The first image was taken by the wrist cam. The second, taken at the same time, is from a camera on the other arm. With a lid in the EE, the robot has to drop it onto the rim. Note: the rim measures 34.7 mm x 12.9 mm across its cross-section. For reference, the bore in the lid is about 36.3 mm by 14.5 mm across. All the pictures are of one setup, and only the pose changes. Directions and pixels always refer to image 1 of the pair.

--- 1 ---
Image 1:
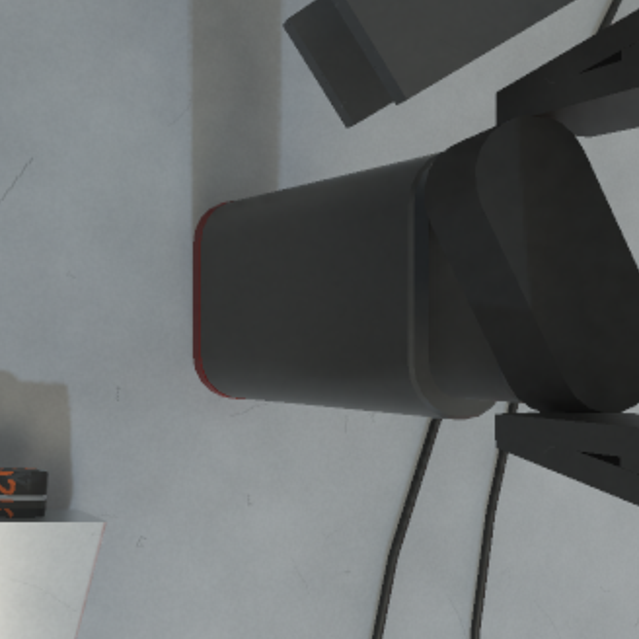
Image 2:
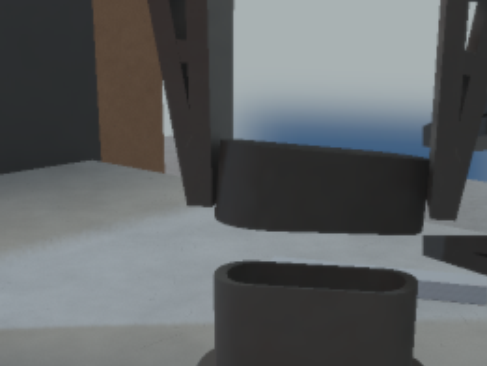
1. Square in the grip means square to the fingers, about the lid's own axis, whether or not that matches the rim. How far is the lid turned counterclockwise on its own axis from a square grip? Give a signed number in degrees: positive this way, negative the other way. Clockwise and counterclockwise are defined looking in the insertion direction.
28
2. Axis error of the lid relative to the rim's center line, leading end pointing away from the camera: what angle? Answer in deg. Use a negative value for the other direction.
6
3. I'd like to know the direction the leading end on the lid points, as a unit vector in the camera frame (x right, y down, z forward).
[-0.42, 0.06, 0.91]

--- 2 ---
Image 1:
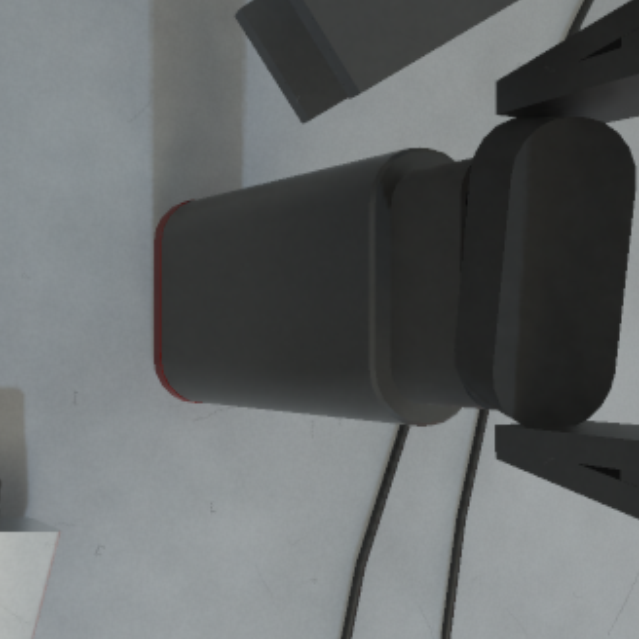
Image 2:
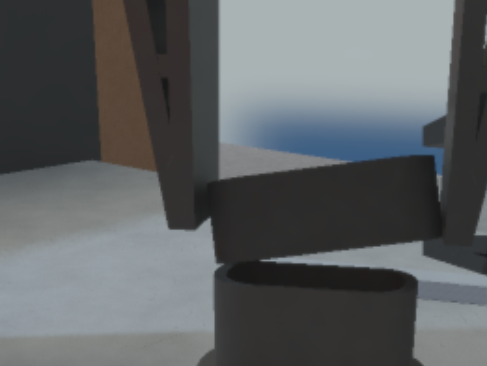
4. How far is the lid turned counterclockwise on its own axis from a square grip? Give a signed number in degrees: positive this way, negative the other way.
-1
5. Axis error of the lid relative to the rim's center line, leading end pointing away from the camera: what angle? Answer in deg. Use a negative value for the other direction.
16
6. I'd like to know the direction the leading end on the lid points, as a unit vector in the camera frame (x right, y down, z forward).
[-0.29, -0.18, 0.94]
